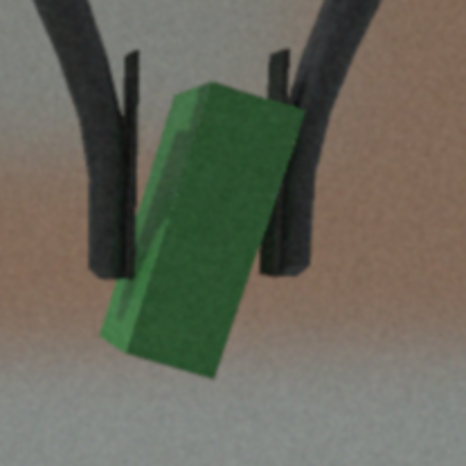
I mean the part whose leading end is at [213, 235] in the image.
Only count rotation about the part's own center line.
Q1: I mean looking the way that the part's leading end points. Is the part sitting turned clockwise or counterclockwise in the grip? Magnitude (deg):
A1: counterclockwise, 17°
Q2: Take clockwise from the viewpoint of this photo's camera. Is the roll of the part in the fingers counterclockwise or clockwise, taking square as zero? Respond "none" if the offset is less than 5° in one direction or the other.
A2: clockwise
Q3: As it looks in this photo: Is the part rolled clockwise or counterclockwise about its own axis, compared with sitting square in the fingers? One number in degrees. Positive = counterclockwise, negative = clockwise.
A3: -17
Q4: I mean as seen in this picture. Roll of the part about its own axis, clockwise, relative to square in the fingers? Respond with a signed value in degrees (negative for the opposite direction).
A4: 17
